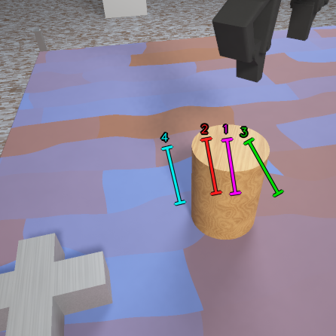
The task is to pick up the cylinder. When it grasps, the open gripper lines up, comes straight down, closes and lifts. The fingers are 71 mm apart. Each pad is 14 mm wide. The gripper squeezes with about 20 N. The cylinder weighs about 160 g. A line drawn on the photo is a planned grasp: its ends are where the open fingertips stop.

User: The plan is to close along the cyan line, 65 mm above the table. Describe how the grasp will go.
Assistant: The fingers miss it, and close on air.
